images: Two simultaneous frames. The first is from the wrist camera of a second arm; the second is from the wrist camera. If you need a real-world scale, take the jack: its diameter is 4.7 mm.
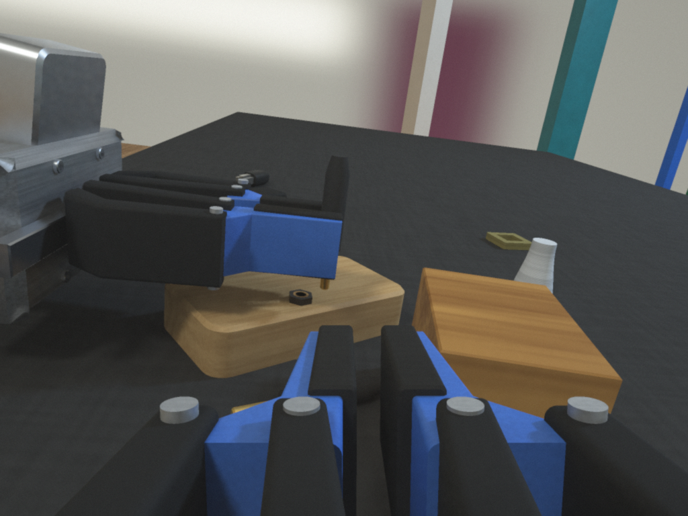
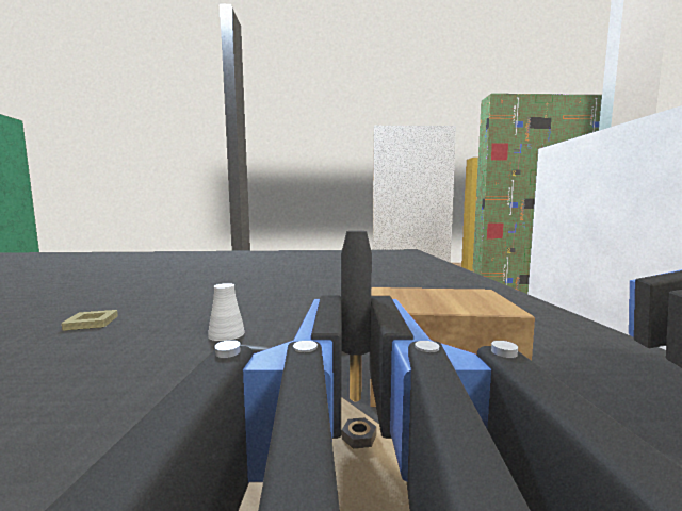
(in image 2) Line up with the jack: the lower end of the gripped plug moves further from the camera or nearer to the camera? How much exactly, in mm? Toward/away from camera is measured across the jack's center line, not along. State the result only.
nearer, 10 mm
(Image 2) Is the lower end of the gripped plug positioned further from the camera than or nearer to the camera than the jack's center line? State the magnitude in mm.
further, 10 mm
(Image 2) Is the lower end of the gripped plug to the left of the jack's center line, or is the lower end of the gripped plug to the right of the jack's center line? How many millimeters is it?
left, 1 mm
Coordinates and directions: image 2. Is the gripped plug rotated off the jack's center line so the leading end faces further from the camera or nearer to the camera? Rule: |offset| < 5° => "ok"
ok
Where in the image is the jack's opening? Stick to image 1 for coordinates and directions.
(300, 294)
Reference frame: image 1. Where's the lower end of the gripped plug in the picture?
(324, 288)
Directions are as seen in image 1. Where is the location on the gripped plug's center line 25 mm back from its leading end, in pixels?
(330, 233)
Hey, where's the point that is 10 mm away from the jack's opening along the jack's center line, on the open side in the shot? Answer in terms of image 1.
(303, 272)
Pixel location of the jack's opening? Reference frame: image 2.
(359, 427)
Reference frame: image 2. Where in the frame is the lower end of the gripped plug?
(355, 399)
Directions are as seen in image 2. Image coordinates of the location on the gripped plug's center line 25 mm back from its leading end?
(355, 328)
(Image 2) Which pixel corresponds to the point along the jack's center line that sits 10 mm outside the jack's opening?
(359, 397)
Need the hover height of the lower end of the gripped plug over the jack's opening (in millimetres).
3 mm
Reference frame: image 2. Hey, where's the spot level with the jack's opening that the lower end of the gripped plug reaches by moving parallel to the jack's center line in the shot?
(355, 409)
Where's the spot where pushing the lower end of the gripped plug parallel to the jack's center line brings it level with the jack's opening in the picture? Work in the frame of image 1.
(323, 296)
